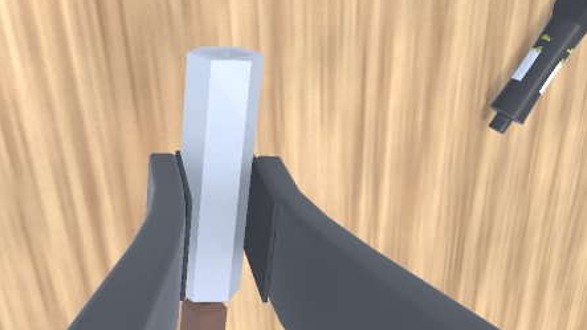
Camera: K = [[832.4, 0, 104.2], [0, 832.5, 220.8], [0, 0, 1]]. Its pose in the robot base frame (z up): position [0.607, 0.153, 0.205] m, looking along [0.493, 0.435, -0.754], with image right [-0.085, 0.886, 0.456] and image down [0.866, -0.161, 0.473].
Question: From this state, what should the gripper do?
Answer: It's lined up and straight, so guide it straight on.
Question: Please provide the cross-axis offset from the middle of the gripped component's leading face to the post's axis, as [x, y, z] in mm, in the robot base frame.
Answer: [0.0, 0.0, 0.0]
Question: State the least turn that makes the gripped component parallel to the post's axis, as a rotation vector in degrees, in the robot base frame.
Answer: [0, 0, 0]
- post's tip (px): (205, 299)
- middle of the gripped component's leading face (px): (206, 288)
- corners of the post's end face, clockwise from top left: (185, 296), (207, 290), (224, 301), (202, 308)
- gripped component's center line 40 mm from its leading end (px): (223, 75)
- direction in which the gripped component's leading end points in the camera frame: [-0.03, 0.92, 0.39]
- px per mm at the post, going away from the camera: 2.6
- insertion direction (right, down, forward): [-0.03, 0.92, 0.40]
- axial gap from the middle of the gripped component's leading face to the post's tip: 2 mm
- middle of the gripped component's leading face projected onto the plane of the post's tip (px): (205, 299)
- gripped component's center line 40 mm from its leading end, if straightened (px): (224, 75)
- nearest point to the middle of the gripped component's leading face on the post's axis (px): (206, 288)
